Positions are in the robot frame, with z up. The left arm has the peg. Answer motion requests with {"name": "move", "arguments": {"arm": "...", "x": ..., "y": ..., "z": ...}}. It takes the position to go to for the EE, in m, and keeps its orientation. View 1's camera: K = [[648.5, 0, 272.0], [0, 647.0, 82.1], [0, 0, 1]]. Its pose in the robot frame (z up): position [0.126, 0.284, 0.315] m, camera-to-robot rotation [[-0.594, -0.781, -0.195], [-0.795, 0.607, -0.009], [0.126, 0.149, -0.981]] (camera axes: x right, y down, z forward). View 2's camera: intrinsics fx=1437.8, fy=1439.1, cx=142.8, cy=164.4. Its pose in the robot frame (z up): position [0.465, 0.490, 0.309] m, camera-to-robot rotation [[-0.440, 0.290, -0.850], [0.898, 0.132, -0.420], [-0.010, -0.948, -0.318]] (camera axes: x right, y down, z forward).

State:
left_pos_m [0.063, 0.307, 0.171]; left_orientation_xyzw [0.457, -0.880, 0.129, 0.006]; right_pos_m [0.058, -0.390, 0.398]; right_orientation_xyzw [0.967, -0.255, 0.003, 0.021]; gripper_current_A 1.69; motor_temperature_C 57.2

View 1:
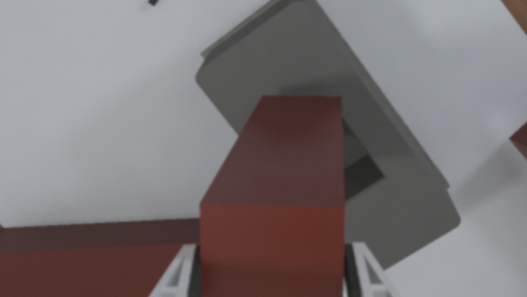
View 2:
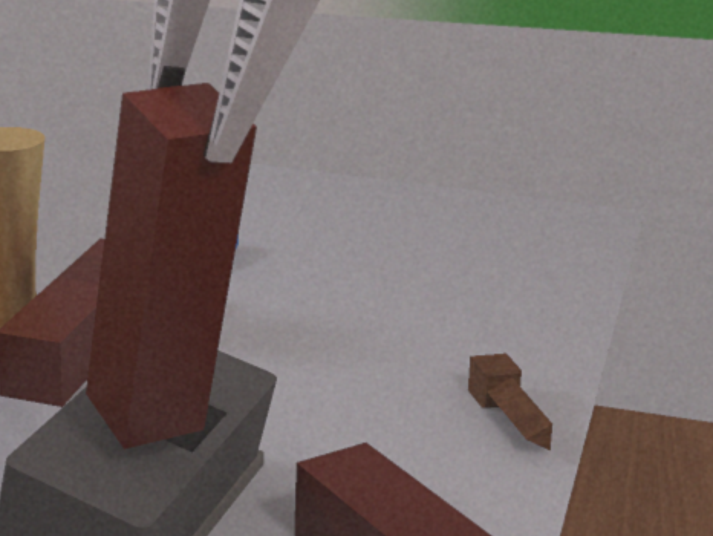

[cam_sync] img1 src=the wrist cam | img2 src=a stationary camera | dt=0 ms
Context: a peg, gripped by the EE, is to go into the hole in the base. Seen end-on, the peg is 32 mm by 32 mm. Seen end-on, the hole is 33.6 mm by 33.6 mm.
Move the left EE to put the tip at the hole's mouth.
{"name": "move", "arguments": {"arm": "left", "x": 0.039, "y": 0.306, "z": 0.158}}
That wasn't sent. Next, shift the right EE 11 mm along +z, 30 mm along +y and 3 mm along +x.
{"name": "move", "arguments": {"arm": "right", "x": 0.061, "y": -0.360, "z": 0.409}}
